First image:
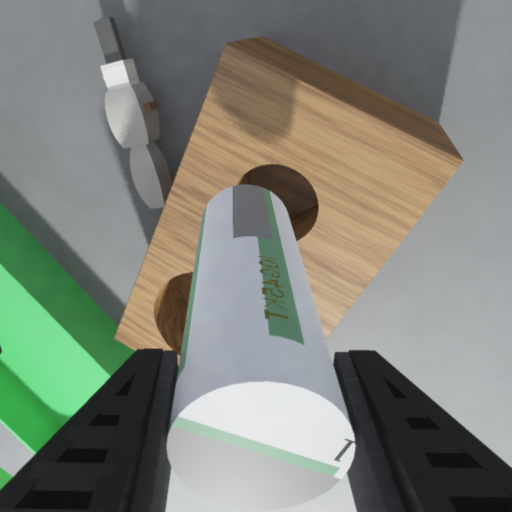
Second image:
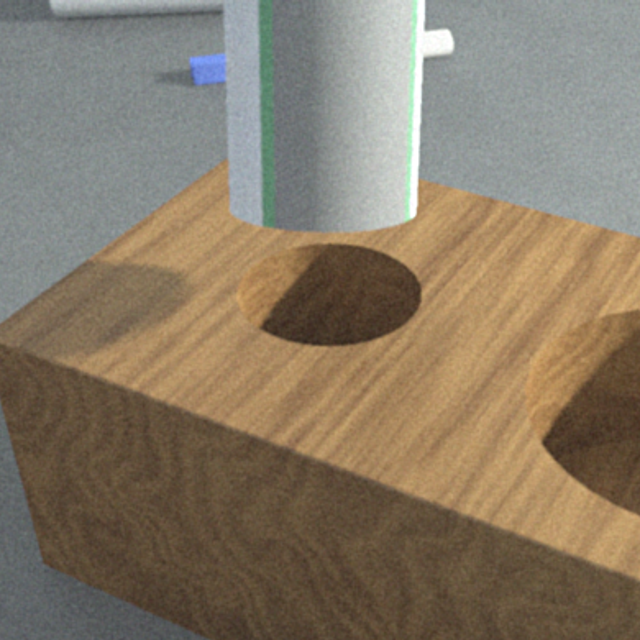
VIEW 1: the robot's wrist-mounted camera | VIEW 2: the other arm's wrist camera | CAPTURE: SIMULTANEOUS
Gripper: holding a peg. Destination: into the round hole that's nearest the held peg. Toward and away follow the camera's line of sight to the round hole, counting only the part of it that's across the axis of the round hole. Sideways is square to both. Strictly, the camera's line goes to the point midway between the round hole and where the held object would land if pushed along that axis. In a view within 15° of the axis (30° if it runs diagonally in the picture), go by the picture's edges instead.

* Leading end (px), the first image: (245, 226)
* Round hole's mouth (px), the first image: (274, 206)
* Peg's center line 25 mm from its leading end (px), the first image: (248, 270)
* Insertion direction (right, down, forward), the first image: [0.30, -0.41, 0.86]
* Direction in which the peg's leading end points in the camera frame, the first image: [0.02, -0.42, 0.91]
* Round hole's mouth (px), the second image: (329, 291)
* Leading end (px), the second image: (323, 208)
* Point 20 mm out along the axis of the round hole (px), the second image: (328, 173)
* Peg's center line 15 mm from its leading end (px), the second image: (323, 97)
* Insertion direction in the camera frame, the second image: [-0.01, 0.75, 0.66]
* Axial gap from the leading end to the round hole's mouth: 17 mm
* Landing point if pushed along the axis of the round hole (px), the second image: (325, 311)
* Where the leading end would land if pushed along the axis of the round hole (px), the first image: (258, 204)
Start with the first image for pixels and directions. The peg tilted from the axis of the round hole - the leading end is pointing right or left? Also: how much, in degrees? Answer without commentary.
14° left
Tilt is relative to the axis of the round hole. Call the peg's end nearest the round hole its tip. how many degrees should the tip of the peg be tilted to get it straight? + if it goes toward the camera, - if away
+7°
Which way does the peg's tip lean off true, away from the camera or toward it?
Away
